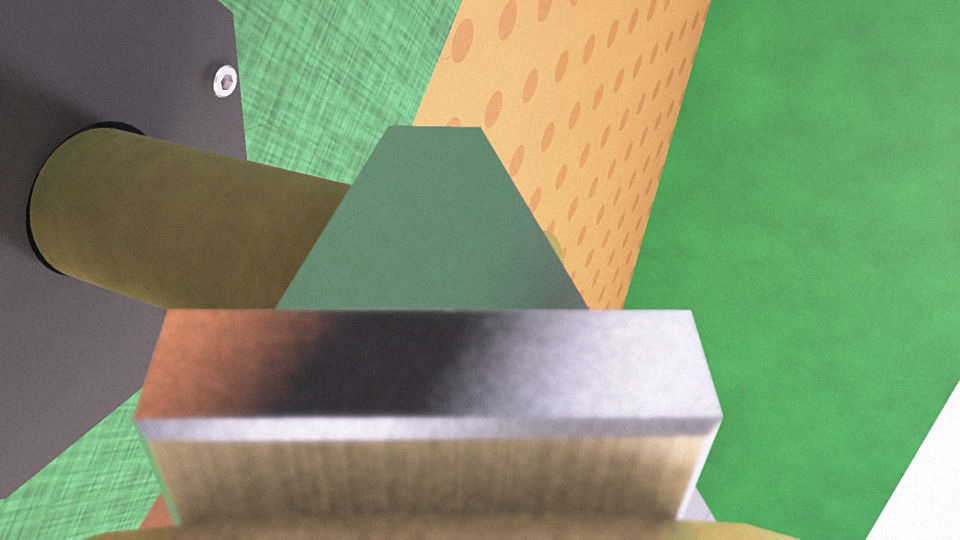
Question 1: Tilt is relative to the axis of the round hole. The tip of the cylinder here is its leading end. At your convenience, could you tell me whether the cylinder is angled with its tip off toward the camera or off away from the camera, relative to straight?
Away
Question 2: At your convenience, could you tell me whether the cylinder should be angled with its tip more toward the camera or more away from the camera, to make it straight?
Toward
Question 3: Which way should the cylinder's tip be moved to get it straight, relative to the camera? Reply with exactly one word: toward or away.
toward
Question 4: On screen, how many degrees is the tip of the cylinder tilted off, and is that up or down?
6°, down
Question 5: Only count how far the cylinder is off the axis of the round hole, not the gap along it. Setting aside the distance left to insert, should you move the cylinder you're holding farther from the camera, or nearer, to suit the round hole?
Farther
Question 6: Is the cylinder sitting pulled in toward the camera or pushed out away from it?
Pulled in toward the camera, 1.3 mm.
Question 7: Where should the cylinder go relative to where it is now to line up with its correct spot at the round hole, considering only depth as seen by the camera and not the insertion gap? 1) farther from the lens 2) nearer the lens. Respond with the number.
1
